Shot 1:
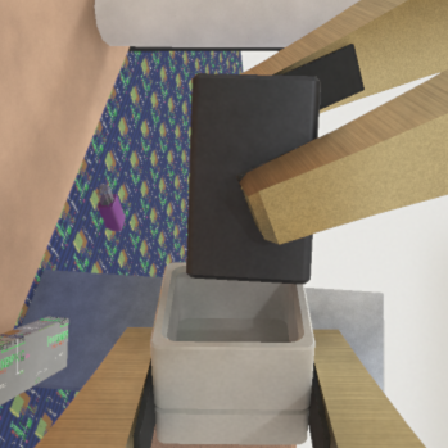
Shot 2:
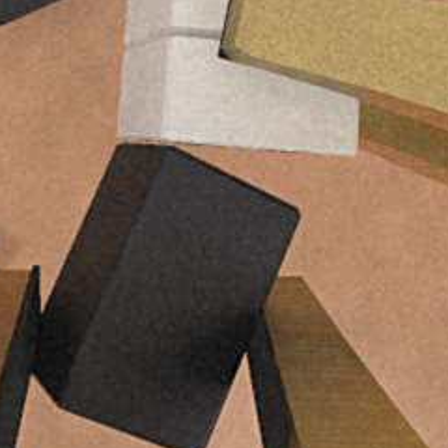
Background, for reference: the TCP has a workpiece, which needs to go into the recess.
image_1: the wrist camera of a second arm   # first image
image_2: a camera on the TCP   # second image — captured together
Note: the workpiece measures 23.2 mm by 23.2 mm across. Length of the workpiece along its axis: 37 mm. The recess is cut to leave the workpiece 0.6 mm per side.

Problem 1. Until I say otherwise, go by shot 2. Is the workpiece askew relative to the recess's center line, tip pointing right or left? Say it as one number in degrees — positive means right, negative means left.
19
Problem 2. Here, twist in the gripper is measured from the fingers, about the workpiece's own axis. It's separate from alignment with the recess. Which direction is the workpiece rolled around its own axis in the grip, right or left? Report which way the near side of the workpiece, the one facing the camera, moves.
right
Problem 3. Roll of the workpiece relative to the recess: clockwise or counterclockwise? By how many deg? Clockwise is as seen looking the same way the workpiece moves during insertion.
clockwise, 6°
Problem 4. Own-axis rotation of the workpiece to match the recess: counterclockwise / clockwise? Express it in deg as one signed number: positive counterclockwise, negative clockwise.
6
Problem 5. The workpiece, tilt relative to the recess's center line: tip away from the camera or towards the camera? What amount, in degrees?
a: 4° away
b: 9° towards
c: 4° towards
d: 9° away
d
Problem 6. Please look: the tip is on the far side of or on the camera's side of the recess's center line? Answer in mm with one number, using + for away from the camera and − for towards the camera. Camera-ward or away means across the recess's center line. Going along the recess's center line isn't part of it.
-4.9
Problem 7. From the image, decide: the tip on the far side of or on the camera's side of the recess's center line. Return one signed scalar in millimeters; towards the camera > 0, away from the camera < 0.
4.9
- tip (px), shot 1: (251, 270)
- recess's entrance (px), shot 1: (232, 300)
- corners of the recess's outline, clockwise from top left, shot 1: (177, 267), (289, 268), (300, 339), (165, 338)
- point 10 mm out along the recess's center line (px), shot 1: (233, 256)
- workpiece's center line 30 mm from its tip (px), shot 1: (257, 120)
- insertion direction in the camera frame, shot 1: [0.00, 0.90, 0.44]
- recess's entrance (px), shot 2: (228, 147)
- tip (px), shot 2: (206, 173)
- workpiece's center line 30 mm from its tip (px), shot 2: (125, 361)
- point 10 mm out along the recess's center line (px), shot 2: (223, 211)
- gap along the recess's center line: 4.3 mm
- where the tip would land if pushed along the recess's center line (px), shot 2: (208, 145)
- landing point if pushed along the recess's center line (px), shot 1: (250, 288)
